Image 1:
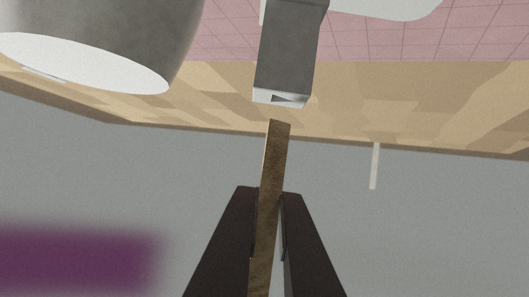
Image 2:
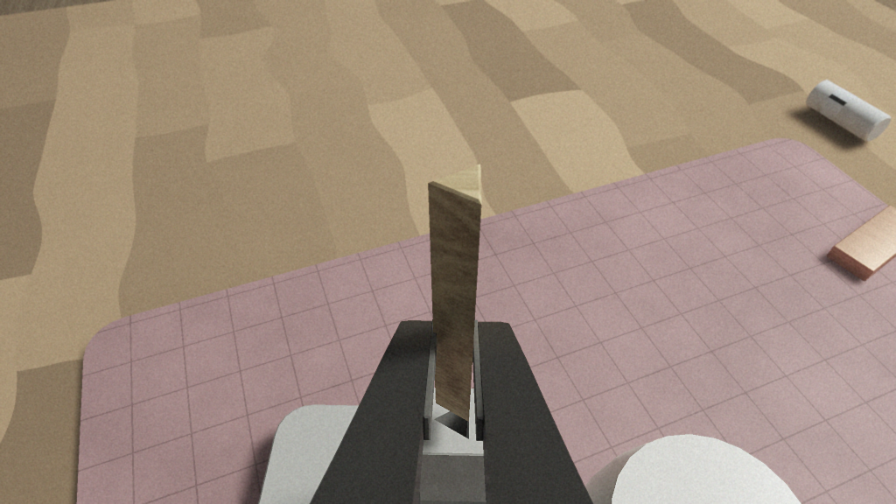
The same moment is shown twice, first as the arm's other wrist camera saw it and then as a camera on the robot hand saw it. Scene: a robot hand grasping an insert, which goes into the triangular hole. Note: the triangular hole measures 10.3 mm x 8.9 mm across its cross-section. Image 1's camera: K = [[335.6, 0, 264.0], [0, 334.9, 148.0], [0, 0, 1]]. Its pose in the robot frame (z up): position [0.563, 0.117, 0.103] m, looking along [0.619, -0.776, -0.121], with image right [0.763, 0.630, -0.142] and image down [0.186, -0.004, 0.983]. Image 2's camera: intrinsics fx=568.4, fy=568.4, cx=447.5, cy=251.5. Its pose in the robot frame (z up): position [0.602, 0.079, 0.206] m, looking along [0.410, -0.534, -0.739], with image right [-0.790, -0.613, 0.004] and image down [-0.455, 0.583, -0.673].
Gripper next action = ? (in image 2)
It's lined up and straight, so slide it straight in.
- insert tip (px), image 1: [276, 121]
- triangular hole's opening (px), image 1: [279, 99]
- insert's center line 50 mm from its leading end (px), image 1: [257, 262]
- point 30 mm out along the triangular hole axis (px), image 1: [267, 180]
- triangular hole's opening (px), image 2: [457, 419]
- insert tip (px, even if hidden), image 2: [457, 404]
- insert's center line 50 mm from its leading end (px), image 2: [461, 272]
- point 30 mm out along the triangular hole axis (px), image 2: [459, 356]
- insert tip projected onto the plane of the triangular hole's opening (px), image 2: [457, 419]
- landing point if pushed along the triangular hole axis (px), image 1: [279, 99]

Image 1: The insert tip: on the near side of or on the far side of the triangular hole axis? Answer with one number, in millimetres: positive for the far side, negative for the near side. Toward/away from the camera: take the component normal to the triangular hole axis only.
0
